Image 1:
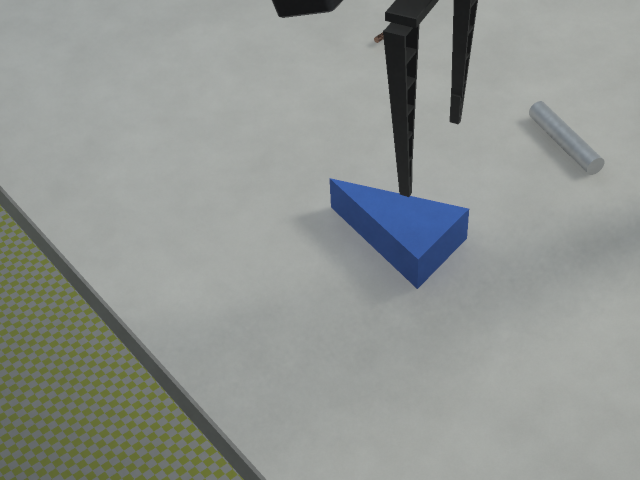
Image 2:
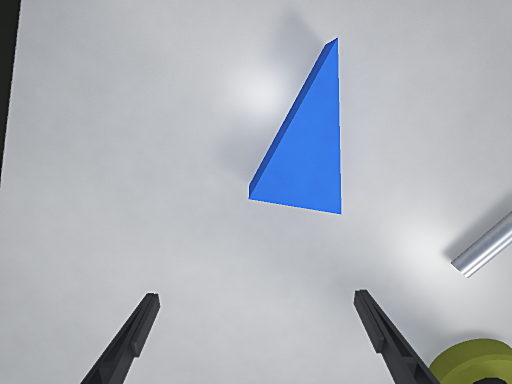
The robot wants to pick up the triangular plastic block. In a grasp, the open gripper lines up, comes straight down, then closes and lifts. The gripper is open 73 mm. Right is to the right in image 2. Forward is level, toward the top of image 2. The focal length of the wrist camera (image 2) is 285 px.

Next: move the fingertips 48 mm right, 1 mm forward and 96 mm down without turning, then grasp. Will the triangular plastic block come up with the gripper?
No

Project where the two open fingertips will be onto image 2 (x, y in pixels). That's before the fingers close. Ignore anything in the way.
[272, 200] and [377, 198]

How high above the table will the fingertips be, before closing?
22 mm

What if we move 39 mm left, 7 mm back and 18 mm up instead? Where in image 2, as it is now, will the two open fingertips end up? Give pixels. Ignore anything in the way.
[25, 358] and [250, 354]

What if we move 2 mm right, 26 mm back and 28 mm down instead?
[187, 303] and [333, 300]

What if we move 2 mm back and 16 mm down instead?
[171, 278] and [341, 275]

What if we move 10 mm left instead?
[133, 299] and [327, 296]
